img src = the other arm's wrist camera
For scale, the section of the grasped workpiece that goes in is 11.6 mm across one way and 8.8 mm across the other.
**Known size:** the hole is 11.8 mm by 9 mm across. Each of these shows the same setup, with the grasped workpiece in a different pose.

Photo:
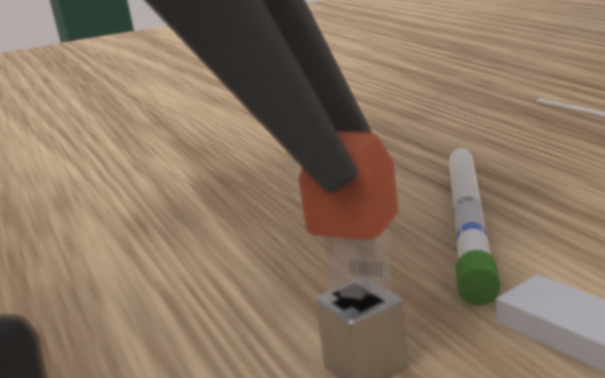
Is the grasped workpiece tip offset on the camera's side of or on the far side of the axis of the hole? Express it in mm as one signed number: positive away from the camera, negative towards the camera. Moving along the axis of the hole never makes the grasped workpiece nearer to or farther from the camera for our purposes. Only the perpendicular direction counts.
-1.6

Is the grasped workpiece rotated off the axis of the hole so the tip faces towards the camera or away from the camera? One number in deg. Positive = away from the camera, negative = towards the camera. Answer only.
2

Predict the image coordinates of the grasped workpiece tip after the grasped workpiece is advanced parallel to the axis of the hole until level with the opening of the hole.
(363, 300)

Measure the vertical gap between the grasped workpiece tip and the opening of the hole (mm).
3.9 mm

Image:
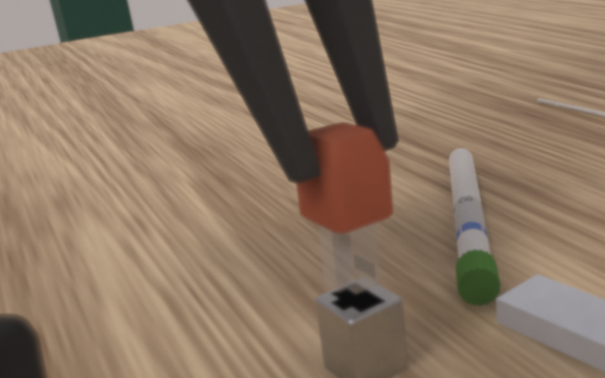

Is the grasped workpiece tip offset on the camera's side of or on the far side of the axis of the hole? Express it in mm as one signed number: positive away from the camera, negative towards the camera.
-2.1

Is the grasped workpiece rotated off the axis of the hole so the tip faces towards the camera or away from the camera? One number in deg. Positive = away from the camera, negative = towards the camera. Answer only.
-2

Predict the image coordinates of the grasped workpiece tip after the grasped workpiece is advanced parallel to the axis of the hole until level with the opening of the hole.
(355, 302)

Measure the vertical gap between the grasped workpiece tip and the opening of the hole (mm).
5.6 mm

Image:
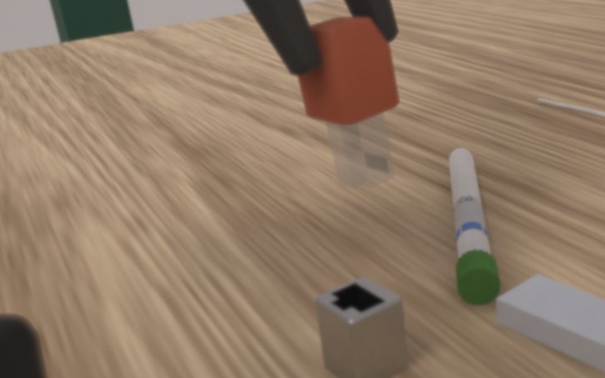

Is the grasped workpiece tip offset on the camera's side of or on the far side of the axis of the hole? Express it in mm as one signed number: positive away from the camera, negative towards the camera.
6.0

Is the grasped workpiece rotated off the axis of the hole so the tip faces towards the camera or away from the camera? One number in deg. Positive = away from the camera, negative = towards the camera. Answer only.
0

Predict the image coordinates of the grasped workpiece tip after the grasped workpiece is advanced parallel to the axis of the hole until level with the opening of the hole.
(377, 282)

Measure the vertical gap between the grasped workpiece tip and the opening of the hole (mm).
25.4 mm

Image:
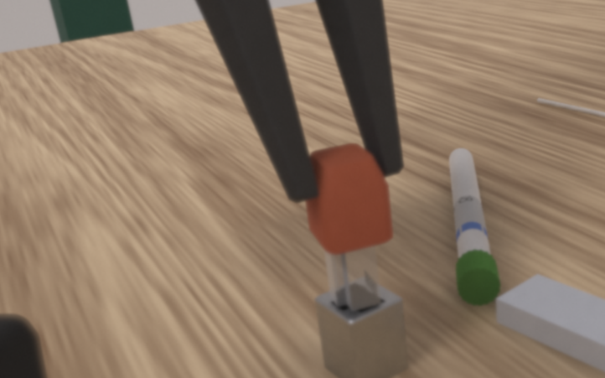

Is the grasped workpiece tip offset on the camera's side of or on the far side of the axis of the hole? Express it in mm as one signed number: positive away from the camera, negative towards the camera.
-0.1

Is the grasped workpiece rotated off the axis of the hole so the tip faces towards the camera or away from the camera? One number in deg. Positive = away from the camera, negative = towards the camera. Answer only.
0

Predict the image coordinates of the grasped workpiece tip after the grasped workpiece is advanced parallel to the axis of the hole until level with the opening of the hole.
(358, 297)

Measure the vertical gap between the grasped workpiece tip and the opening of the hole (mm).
0.4 mm

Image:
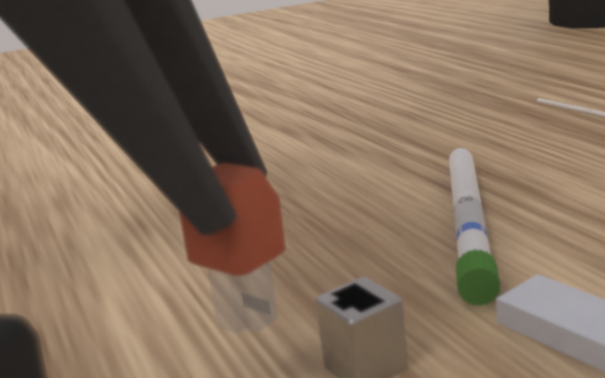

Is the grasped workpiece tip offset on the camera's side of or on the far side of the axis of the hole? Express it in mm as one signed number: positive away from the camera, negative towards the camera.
-2.3

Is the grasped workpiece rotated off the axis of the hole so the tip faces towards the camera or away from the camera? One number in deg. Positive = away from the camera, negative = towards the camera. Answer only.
-1

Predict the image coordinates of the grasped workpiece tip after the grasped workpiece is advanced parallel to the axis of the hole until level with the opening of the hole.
(247, 321)

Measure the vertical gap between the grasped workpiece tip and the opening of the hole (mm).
0.3 mm

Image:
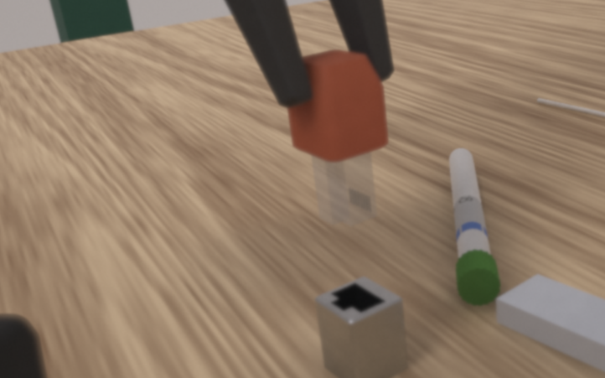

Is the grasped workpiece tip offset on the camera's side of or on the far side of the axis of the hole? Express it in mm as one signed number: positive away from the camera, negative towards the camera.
0.0

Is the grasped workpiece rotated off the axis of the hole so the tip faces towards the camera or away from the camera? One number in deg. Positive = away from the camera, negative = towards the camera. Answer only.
0

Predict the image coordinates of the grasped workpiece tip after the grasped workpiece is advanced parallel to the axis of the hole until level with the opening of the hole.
(357, 297)

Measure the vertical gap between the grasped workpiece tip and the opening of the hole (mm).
20.0 mm

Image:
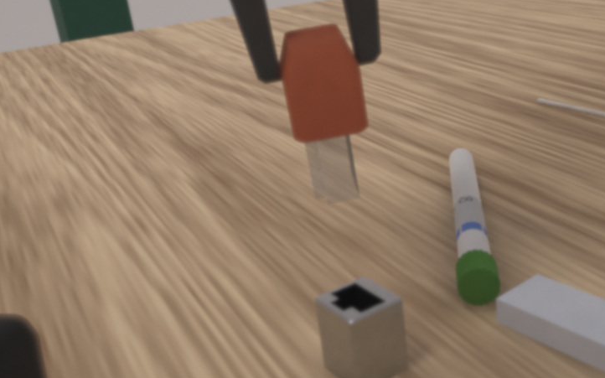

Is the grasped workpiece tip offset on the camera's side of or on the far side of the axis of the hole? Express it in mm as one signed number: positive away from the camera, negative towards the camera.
2.4

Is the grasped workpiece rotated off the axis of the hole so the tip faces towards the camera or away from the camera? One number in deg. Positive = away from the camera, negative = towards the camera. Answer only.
6

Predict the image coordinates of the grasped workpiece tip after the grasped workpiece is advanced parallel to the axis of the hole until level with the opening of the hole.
(352, 292)

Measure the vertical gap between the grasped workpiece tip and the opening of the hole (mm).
24.9 mm

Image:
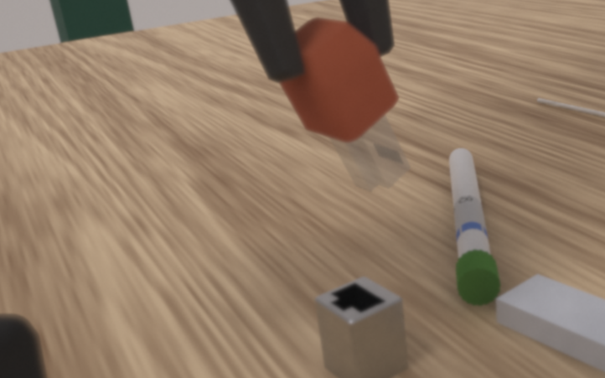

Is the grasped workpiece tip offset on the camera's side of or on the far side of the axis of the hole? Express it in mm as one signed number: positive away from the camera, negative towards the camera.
0.1

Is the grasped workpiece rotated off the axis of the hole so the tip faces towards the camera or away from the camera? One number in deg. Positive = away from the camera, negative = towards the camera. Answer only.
15

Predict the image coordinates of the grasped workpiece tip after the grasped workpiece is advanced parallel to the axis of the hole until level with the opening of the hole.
(393, 293)

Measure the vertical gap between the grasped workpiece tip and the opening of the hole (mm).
28.6 mm
